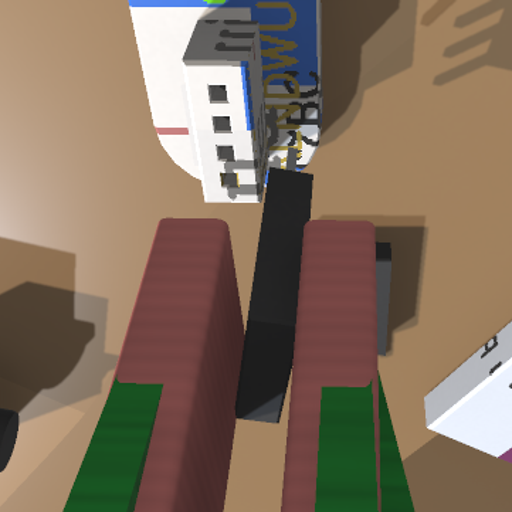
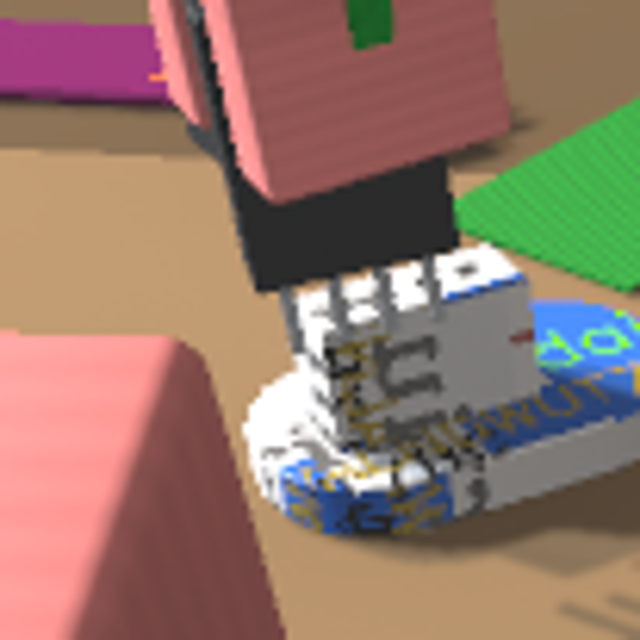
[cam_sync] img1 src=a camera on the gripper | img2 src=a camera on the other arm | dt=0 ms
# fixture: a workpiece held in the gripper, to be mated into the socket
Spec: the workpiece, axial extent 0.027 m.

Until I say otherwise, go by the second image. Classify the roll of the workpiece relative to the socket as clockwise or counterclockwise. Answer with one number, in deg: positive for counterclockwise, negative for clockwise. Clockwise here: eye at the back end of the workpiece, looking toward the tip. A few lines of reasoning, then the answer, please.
Across its tip, its midline runs from x=292, y=351 to x=445, y=317
Matched to the socket, that would run from x=296, y=358 to x=440, y=310
So it's rolled about 11° clockwise
Answer: -11
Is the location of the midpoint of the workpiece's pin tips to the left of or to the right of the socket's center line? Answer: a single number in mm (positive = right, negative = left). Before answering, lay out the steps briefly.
Tip at x=369, y=334, socket at x=408, y=286
Gap along the axis ≈ 0.8 mm
Pushed straight in, it lands at x=370, y=344
Its miss has a component of 45.2 px left
Scale that way ≈ 13.44 px/mm
Offset = 45.2 / 13.44 = 3.4 mm
Answer: -3.4
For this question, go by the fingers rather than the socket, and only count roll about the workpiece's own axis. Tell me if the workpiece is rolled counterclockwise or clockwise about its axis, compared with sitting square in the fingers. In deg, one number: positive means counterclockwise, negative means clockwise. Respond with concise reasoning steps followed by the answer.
Across its tip, its midline runs from x=292, y=351 to x=445, y=317
Square in the fingers, that would run from x=296, y=358 to x=440, y=310
So it's rolled about 11° clockwise
Answer: -11
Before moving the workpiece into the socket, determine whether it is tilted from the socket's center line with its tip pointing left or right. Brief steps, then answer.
Tip at x=369, y=334
10 mm back along its center line: x=344, y=213
If it were straight, that would be at x=351, y=212
The difference has a component of 6.5 px left
At about 14.21 px/mm, that's 6.5 / 14.21 = 0.5 mm
Its back end leans asin(0.5 / 10) = 3° that way, so its tip points right
Answer: Right
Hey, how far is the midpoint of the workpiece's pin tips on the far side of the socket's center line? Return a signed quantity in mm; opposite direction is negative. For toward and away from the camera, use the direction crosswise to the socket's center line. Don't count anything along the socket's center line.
-8.2
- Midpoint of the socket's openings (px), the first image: x=224, y=139
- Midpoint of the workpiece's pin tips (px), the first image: x=285, y=190
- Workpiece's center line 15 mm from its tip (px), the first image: x=275, y=281
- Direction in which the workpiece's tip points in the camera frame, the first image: [0.02, -0.75, 0.66]
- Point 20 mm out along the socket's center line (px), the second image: x=374, y=40
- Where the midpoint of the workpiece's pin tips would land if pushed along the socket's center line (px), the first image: x=286, y=186
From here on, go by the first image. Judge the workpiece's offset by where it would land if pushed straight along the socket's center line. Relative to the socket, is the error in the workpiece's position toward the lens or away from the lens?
Away from the lens
